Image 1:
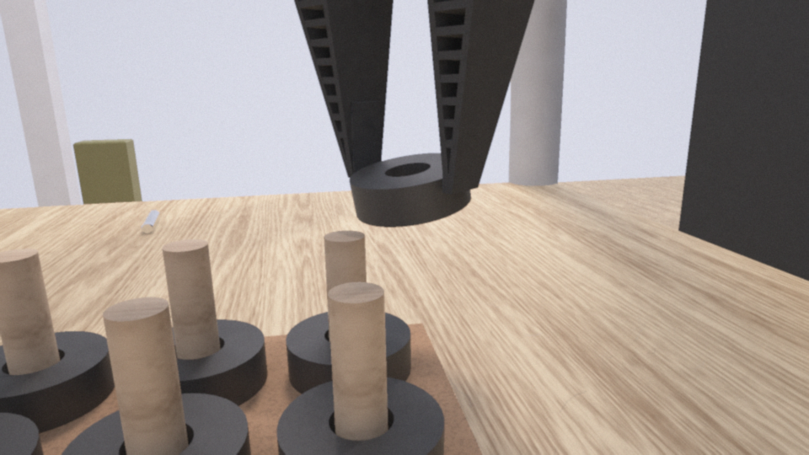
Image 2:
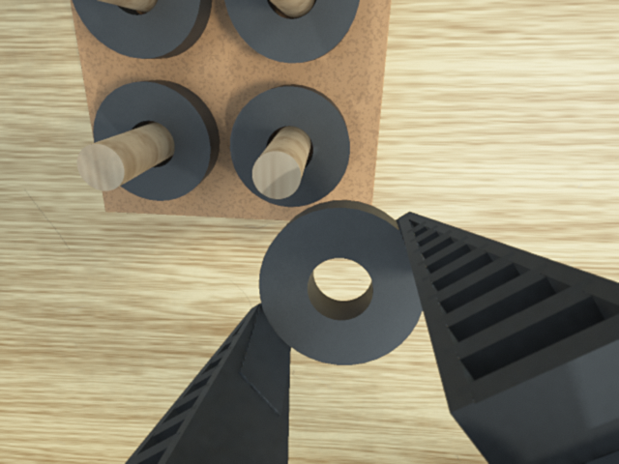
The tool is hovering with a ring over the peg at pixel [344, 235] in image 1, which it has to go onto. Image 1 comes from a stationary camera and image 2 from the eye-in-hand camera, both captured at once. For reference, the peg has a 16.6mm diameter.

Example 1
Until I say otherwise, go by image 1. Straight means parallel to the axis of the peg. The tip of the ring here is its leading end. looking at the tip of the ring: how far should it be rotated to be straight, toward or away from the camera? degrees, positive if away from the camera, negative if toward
-6°

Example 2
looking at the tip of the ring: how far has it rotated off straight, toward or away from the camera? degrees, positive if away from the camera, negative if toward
+6°

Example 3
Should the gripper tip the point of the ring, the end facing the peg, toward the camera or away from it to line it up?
Toward the camera

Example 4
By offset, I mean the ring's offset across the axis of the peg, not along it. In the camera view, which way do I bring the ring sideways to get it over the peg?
To the left

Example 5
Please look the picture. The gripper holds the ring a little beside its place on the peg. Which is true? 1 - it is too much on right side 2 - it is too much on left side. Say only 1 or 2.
1

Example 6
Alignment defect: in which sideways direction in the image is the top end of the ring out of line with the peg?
Left

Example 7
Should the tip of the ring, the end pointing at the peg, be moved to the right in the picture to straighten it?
No

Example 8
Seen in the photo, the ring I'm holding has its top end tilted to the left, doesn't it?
Yes

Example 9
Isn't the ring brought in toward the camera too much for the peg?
No

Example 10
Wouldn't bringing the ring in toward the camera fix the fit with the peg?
Yes

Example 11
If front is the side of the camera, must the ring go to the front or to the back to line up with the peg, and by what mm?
To the front, 27.9 mm.
